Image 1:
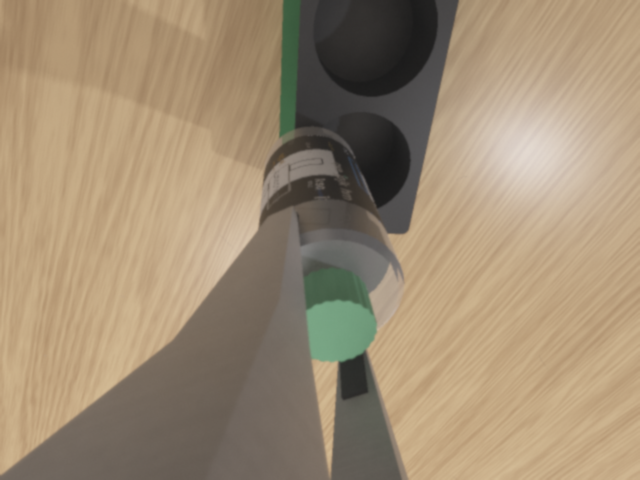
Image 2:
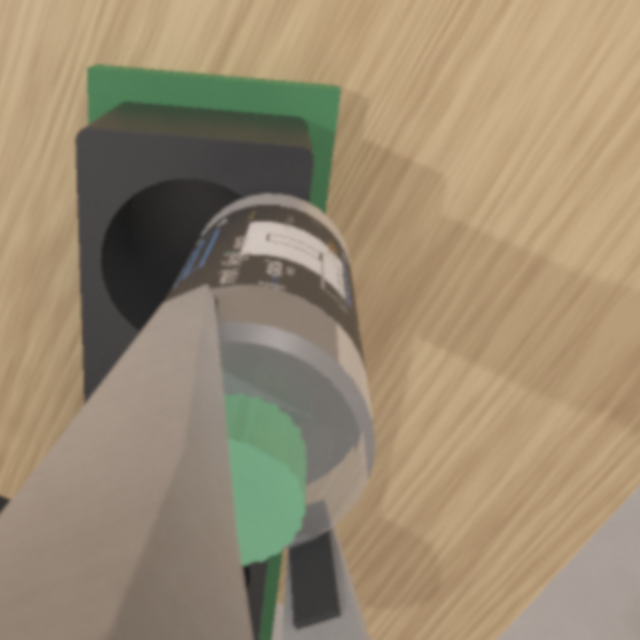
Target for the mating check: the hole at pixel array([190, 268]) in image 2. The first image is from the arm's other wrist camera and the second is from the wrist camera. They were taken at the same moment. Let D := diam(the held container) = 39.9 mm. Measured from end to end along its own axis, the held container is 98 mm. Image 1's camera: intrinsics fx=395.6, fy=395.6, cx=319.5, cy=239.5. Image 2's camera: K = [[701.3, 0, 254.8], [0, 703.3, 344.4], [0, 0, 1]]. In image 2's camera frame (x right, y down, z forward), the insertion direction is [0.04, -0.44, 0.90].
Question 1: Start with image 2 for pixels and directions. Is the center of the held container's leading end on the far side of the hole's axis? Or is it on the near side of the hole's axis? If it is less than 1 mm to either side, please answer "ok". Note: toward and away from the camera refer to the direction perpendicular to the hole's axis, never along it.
near side
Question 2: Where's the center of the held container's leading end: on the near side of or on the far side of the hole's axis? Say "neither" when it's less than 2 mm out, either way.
near side
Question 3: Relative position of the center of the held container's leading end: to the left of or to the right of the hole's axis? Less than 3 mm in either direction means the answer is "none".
right
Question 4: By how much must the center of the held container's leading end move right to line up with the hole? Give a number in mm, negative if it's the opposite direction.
-20.7
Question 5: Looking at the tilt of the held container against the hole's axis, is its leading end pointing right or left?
right
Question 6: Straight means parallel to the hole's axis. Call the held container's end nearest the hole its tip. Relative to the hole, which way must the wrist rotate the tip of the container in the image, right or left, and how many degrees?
Left, 3 degrees
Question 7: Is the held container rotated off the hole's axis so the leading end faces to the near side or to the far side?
far side
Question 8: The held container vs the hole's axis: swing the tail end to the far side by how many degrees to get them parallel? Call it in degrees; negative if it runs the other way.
2
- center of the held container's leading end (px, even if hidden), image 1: (310, 170)
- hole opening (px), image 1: (357, 166)
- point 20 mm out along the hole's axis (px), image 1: (363, 183)
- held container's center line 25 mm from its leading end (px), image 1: (314, 195)
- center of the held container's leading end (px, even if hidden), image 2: (271, 270)
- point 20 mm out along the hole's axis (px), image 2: (180, 298)
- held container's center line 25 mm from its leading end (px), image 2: (265, 305)
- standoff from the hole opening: 2.4 mm
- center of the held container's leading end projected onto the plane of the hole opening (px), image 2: (272, 266)
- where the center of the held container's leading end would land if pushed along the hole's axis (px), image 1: (310, 168)
